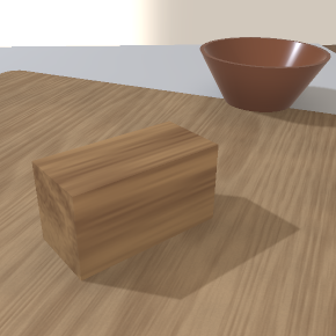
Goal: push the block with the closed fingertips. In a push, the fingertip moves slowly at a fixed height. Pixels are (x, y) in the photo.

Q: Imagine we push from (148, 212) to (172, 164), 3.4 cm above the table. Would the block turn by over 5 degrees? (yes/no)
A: yes
